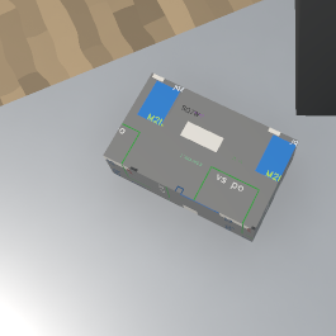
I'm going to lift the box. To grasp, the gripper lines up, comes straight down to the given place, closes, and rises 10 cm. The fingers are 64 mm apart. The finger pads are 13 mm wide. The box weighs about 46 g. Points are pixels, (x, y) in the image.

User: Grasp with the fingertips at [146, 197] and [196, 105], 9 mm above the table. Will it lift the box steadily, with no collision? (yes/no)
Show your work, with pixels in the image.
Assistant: Way in: clear.
The fingers overlap it by 26 mm from their tips.
Width at the pads: 55 mm
Once gripped, the pads press on it head-on.
Weight: about 46 g
Center of mass: [202, 157], 19 mm horizontally from the middle of where it's gripped
The pads can hold that.
Answer: yes
